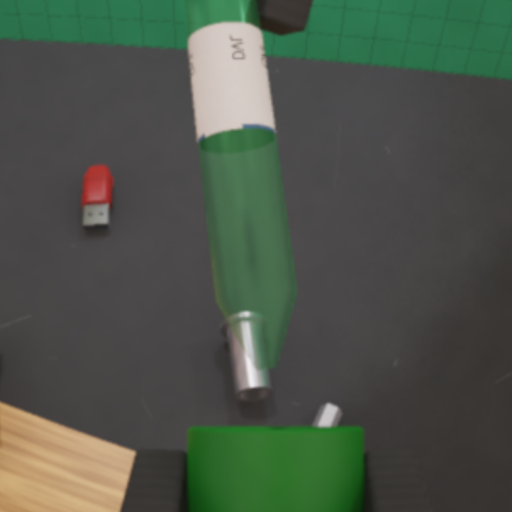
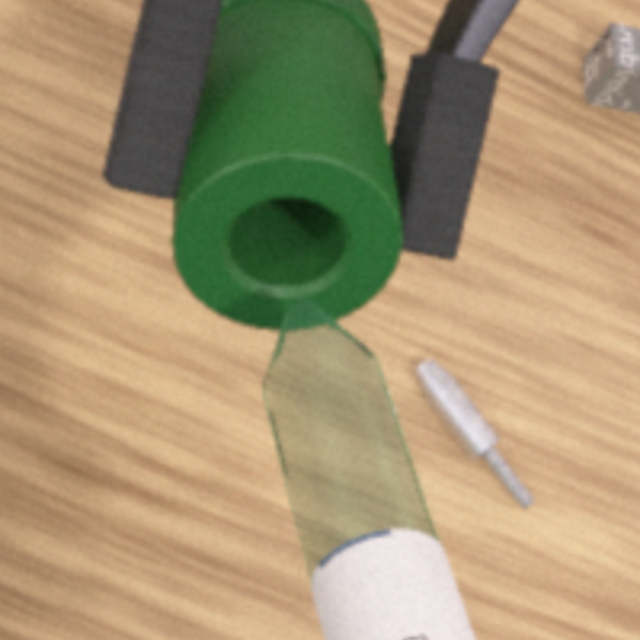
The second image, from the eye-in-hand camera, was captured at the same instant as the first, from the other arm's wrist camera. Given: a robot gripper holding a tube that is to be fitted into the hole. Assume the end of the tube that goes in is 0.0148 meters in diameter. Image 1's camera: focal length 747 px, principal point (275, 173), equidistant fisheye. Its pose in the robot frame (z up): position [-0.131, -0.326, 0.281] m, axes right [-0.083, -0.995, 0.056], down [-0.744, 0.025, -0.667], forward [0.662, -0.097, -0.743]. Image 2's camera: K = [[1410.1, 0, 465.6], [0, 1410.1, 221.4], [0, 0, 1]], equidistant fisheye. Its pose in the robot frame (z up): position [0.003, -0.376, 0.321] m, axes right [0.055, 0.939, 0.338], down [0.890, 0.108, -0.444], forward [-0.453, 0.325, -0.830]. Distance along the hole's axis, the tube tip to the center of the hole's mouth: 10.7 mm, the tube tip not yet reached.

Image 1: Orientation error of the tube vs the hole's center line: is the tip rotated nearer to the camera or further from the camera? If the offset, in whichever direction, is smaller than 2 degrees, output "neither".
Further

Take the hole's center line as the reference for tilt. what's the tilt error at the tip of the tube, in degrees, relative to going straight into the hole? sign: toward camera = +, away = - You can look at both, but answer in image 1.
-3°

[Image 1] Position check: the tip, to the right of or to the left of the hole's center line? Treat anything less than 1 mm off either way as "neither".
Left

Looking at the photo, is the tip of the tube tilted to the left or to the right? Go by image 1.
To the right.

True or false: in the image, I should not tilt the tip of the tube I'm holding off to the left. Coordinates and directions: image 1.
False

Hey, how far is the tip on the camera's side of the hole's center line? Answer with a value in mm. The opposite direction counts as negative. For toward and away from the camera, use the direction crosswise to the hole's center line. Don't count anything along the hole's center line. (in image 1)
-1
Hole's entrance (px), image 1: (275, 428)
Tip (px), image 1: (266, 369)
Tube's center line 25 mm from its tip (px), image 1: (248, 233)
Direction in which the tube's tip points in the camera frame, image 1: [0.13, 0.96, -0.26]
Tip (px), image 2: (301, 310)
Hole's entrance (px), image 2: (287, 248)
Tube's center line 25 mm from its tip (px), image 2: (342, 452)
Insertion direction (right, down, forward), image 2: [-0.14, -0.63, 0.77]
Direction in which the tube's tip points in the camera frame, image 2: [-0.27, -0.61, 0.74]
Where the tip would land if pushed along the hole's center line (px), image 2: (297, 256)
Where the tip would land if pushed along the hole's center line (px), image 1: (266, 427)
